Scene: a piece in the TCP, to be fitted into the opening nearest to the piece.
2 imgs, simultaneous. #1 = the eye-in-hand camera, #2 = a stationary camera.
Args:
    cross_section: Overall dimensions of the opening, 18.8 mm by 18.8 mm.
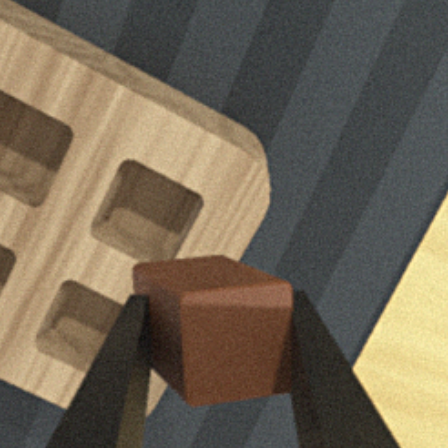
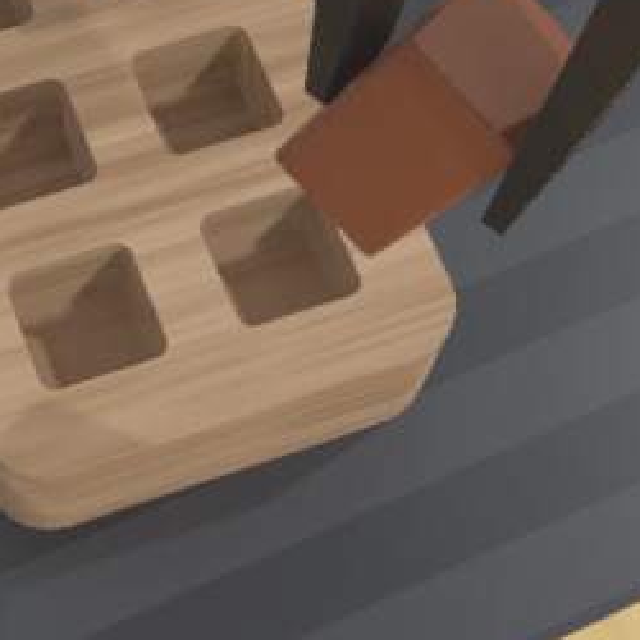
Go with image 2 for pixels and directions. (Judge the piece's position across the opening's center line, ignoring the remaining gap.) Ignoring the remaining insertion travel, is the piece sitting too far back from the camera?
No.
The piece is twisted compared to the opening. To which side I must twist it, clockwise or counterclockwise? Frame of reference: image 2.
Clockwise
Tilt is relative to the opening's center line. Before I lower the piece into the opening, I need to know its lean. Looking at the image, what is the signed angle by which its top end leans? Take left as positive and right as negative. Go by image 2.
-21.6°
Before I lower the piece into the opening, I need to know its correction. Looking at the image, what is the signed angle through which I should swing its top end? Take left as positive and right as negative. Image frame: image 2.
21.6°
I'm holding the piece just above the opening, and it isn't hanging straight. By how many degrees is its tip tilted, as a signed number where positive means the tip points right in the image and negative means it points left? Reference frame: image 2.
-21.6°
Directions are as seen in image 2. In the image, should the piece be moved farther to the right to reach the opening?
No
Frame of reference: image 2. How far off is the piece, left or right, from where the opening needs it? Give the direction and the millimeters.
7 mm right
